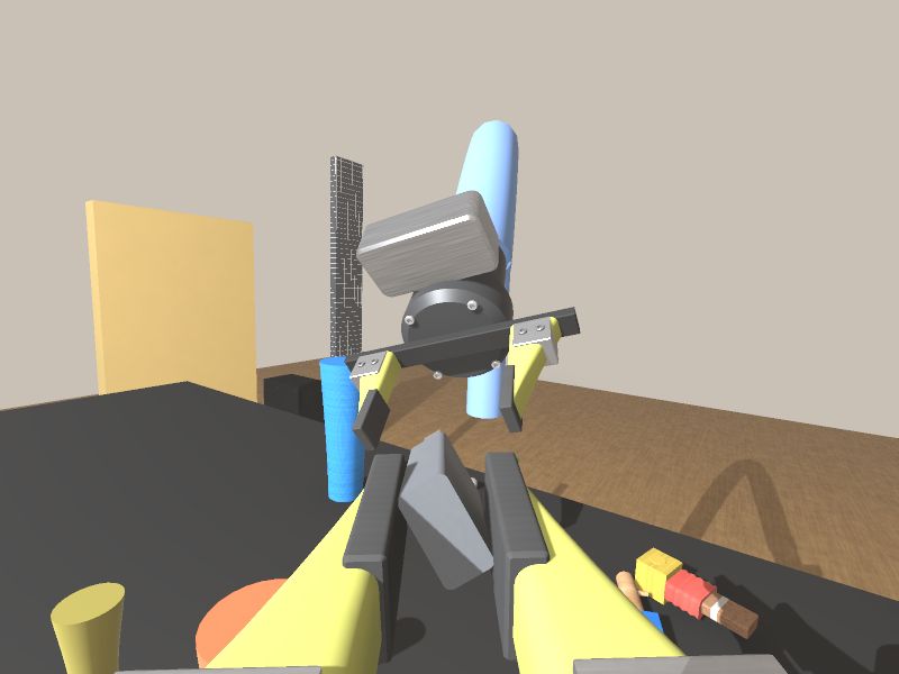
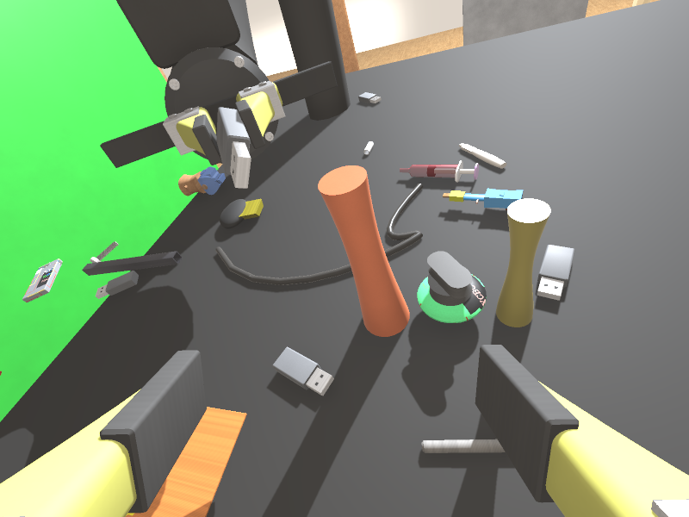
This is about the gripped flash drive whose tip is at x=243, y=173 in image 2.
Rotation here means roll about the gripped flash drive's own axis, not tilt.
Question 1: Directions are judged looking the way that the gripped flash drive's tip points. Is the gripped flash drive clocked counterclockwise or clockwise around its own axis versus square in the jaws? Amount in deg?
28.8 degrees counterclockwise
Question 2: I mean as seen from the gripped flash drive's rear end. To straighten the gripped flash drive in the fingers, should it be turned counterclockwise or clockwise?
clockwise
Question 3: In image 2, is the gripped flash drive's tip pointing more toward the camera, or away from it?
toward
